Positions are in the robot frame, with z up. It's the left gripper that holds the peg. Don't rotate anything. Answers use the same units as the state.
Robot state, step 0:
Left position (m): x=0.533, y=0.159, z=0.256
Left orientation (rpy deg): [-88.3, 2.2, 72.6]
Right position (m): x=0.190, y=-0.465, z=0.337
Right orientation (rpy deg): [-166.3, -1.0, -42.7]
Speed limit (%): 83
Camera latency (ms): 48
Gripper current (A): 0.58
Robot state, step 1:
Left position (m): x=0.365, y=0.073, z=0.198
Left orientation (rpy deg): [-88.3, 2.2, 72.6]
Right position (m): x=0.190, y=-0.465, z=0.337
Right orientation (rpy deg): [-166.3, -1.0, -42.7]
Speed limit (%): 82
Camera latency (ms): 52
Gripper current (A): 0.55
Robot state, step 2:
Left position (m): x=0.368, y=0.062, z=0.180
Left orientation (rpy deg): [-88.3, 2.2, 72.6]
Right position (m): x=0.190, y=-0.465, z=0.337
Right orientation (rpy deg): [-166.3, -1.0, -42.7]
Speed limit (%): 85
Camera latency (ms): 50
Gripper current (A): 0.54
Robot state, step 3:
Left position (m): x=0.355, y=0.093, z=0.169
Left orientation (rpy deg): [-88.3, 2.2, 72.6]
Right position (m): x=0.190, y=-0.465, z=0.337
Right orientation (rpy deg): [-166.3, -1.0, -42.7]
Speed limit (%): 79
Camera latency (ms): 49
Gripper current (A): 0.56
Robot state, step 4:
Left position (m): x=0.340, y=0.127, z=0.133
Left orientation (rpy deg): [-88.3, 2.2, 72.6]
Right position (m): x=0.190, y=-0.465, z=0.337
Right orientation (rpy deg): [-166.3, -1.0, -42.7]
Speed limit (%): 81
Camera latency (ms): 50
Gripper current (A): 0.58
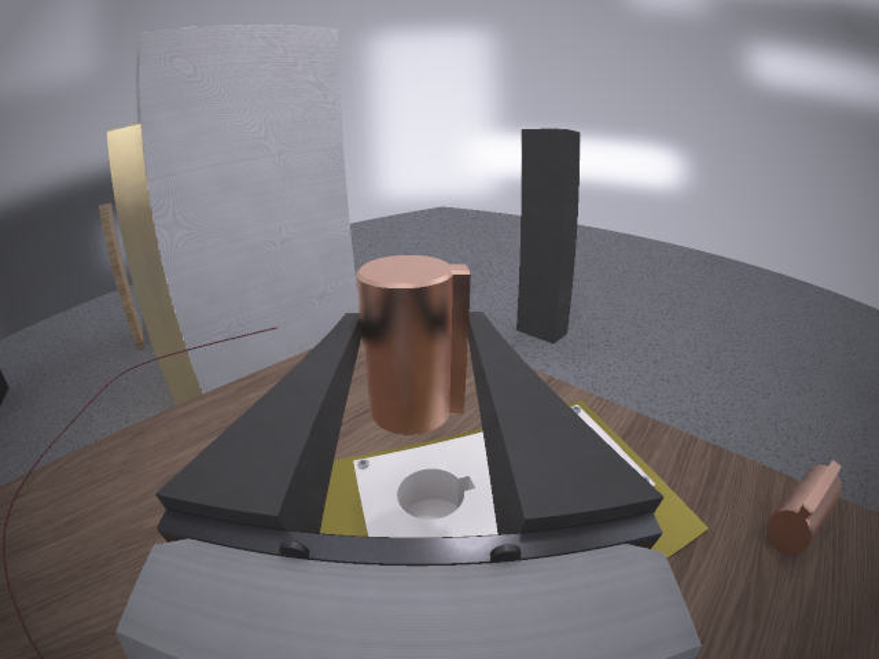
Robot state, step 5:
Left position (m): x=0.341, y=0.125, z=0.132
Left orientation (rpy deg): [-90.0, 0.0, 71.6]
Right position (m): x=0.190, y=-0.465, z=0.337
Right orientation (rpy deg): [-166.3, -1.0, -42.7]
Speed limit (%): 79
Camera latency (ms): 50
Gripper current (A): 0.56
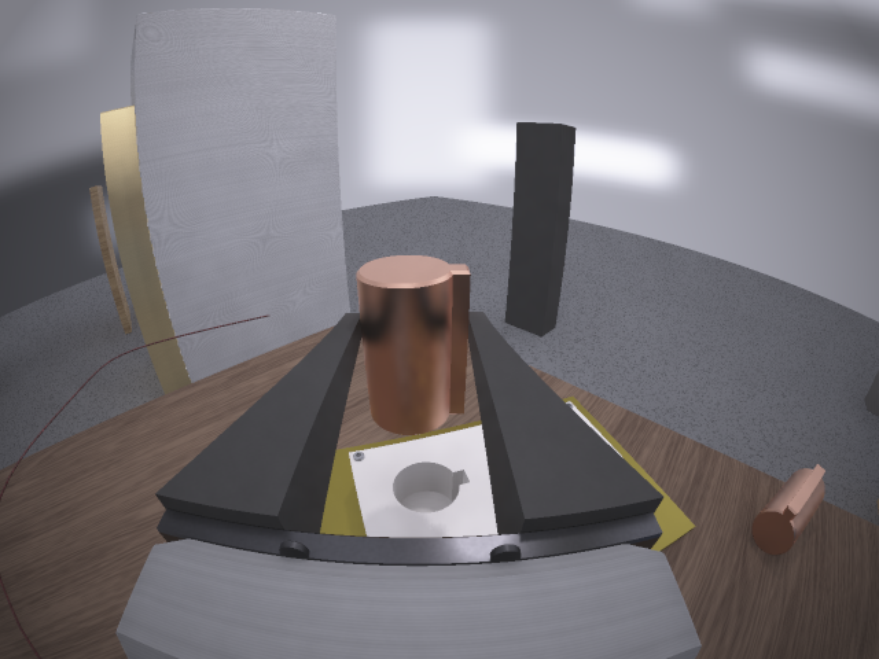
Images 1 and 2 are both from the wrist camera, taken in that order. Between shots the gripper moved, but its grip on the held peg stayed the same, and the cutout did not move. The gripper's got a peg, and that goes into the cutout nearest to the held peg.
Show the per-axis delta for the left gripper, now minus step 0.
x=-0.192, y=-0.034, z=-0.124
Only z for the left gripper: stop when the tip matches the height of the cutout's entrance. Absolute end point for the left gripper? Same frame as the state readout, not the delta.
x=0.341, y=0.125, z=0.076
